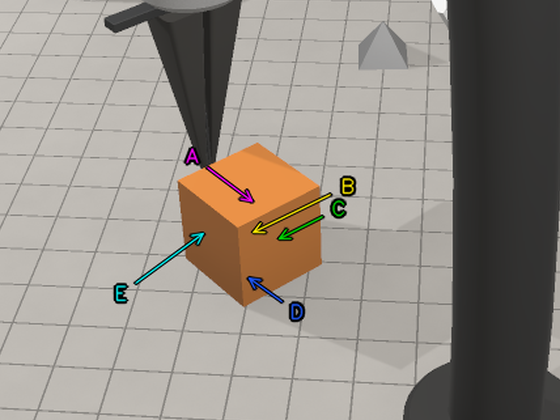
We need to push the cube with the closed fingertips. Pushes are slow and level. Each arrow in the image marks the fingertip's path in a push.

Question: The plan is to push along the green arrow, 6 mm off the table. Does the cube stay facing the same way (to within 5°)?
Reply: Yes.
